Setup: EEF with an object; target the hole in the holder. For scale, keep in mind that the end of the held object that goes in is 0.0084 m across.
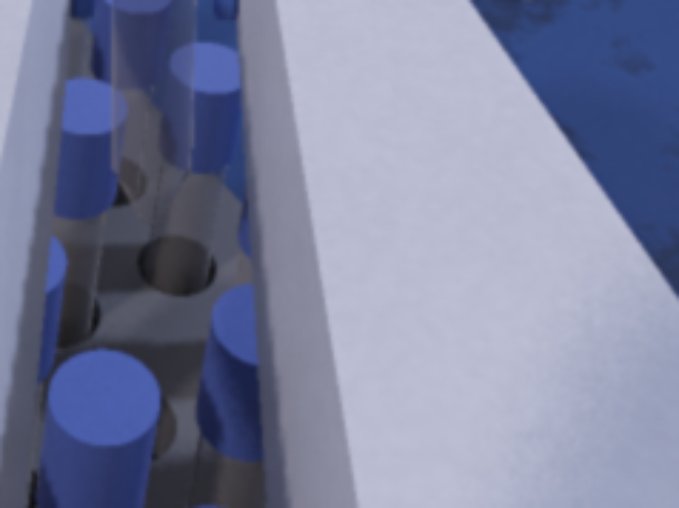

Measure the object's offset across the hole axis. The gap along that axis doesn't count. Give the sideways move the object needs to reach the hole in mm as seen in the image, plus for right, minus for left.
+1 mm
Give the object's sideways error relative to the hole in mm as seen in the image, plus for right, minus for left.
-1 mm
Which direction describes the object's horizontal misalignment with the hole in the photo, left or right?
Left
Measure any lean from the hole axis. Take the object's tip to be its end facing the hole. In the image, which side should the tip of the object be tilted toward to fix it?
Left
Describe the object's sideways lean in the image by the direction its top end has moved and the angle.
Left, 6.1°
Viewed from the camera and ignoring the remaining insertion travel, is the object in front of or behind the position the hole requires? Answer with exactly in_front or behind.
behind
